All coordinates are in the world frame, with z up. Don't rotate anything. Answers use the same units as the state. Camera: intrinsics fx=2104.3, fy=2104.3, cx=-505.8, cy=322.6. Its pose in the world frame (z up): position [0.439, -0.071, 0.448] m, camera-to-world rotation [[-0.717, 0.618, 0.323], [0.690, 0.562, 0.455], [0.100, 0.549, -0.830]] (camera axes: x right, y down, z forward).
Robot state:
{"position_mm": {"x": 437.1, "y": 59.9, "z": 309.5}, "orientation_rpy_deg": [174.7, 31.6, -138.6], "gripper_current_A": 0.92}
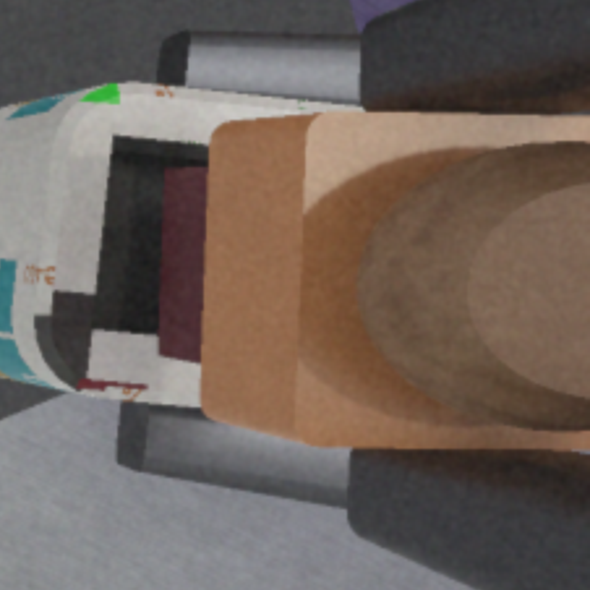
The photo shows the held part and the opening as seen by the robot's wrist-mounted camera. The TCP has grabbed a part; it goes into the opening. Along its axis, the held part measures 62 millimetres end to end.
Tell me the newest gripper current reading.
0.92 A
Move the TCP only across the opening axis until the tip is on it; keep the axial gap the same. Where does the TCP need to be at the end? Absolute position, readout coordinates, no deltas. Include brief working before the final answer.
Now at {"x": 437.1, "y": 59.9, "z": 309.5}
Move by {"x": -1.1, "y": -1.6, "z": -1.2}
x: 437.1 - 1.1 = 436.0
y: 59.9 - 1.6 = 58.3
z: 309.5 - 1.2 = 308.3
=> {"x": 436.0, "y": 58.3, "z": 308.3}
